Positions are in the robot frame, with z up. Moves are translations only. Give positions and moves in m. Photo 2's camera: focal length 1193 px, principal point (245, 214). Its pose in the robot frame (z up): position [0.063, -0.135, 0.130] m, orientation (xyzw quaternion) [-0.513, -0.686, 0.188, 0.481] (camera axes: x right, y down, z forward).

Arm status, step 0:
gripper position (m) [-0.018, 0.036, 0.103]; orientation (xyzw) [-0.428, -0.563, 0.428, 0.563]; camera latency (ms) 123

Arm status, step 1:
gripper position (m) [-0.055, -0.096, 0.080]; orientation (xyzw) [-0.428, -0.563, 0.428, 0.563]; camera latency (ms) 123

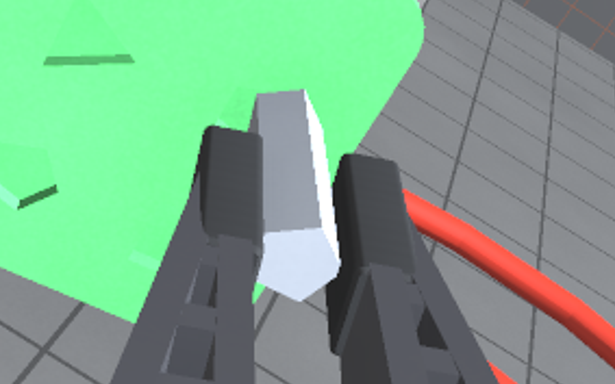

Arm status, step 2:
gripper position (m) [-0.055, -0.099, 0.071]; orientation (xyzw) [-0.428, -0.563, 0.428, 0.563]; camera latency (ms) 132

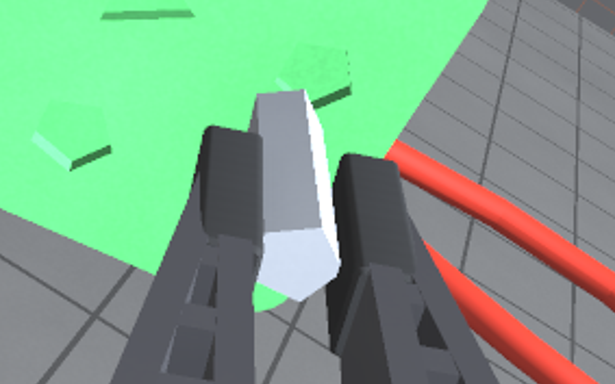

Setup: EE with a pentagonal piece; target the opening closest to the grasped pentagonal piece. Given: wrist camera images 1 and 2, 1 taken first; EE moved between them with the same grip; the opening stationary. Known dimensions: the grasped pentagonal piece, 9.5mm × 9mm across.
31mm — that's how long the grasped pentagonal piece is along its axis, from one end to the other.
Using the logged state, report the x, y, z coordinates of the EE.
[-0.055, -0.099, 0.071]
